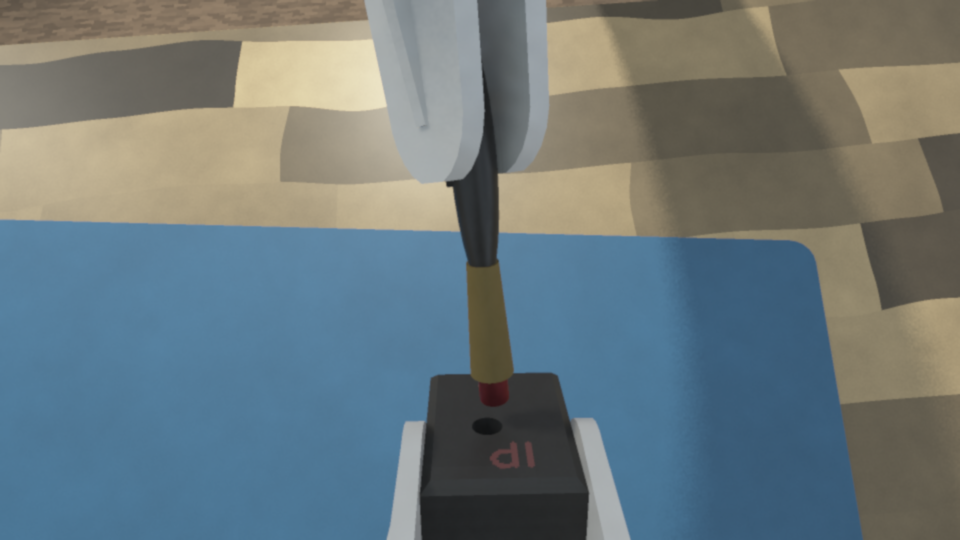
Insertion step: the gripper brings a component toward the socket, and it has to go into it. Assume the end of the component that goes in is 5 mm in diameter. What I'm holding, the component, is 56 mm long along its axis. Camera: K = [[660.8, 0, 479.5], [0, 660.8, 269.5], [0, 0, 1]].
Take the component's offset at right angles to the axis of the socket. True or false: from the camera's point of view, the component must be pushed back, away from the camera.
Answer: False

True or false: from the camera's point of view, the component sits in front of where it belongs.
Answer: False

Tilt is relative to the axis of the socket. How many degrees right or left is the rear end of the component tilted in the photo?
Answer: 4° left.

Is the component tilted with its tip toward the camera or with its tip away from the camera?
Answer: It's tilted 2° with its tip away from the camera.

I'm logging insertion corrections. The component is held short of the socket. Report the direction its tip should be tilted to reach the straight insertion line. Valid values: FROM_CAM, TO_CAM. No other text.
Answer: TO_CAM

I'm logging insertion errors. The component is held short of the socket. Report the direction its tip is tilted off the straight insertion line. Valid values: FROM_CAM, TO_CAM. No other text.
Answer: FROM_CAM

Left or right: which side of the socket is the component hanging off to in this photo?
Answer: right

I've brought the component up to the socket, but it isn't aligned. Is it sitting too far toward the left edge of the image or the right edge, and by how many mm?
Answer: The right edge, 1.3 mm

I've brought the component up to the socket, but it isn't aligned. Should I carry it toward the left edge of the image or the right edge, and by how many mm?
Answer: The left edge, 1.3 mm
